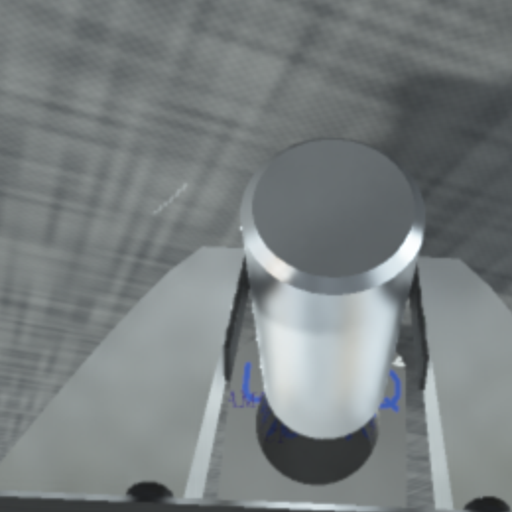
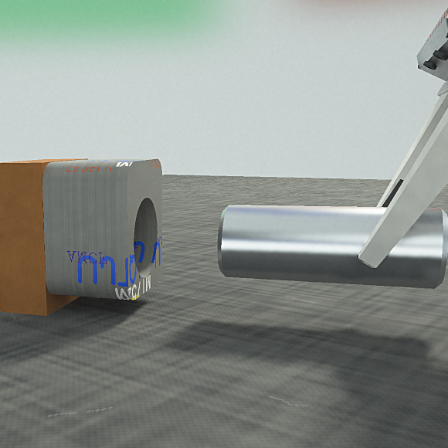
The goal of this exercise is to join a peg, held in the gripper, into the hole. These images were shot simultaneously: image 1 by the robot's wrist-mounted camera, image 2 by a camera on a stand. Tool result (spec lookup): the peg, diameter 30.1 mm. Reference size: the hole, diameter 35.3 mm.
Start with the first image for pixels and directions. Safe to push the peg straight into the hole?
Yes. It's lined up and straight, so push it straight in.
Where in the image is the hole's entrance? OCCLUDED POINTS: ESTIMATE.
[317, 420]
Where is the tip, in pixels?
[324, 379]
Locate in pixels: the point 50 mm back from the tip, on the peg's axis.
[329, 290]
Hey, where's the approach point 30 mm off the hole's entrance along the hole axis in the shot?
[319, 384]
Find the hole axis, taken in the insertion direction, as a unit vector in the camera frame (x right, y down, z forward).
[-0.04, 0.55, 0.84]
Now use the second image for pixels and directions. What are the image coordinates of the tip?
[223, 240]
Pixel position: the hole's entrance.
[146, 237]
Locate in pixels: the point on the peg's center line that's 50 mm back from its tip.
[352, 245]
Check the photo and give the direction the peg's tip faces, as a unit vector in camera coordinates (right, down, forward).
[-0.92, -0.06, 0.38]
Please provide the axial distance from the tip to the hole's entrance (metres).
0.0341 m
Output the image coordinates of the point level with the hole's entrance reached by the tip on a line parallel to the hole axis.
[145, 238]
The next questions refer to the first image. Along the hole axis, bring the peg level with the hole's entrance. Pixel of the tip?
[322, 421]
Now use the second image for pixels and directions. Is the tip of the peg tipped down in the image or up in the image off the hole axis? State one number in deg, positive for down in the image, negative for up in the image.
0
